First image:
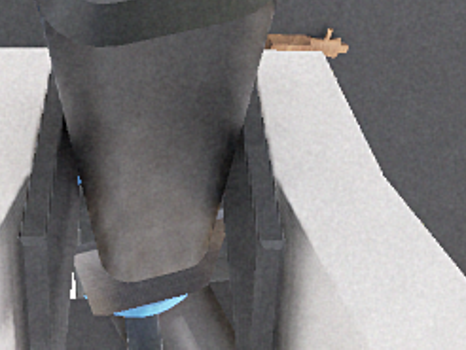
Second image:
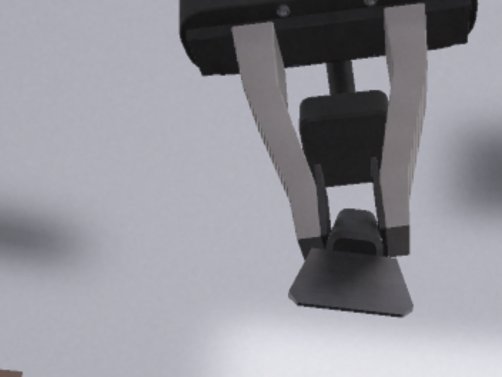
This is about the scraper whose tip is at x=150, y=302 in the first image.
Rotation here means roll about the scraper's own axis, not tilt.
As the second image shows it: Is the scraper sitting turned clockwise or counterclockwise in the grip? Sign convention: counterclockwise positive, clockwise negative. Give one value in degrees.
-14

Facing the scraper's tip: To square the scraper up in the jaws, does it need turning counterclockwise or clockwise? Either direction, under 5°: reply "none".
Counterclockwise

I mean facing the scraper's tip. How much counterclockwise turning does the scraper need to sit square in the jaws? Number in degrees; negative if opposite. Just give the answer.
14

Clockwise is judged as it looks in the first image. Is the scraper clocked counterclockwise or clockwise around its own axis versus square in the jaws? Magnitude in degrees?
Counterclockwise, 14°
